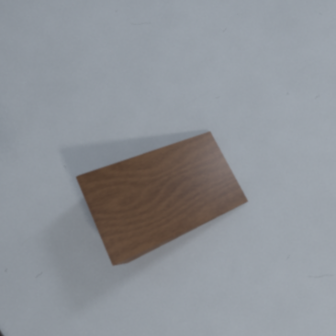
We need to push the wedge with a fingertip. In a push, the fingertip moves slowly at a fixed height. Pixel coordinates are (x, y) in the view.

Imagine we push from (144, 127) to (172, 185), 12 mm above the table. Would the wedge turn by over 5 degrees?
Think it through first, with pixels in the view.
In the view, it goes mostly down.
The center of mass is at (151, 200).
The push's line passes right of the center of mass.
Pushing down, right of the center of mass, turns it clockwise.
Answer: Yes.
